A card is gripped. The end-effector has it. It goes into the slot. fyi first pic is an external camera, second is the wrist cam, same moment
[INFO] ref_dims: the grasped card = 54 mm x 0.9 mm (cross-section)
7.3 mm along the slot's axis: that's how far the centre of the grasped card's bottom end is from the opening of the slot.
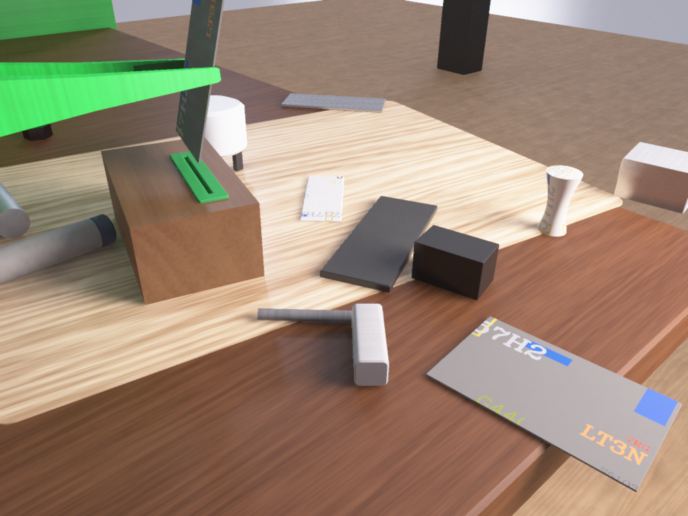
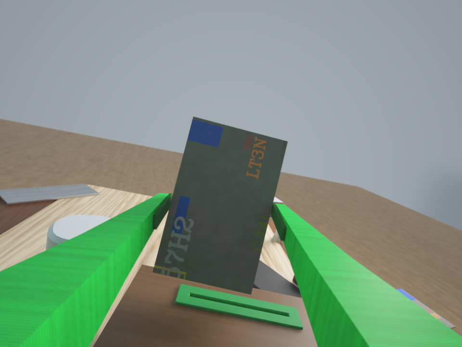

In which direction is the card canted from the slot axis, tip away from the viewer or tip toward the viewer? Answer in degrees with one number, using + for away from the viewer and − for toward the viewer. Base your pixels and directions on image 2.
-14

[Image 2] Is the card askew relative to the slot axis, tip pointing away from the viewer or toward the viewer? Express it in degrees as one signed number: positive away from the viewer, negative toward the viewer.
-14

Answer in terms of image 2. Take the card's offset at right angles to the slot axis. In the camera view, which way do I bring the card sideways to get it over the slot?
To the right
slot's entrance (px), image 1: [196, 173]
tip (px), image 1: [187, 146]
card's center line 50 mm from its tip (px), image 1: [199, 55]
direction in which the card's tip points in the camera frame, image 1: [-0.24, 0.87, 0.42]
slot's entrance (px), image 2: [239, 304]
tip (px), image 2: [202, 283]
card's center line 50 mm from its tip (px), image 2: [225, 192]
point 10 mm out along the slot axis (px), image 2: [244, 288]
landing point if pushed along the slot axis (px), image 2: [199, 295]
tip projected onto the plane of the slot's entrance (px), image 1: [188, 158]
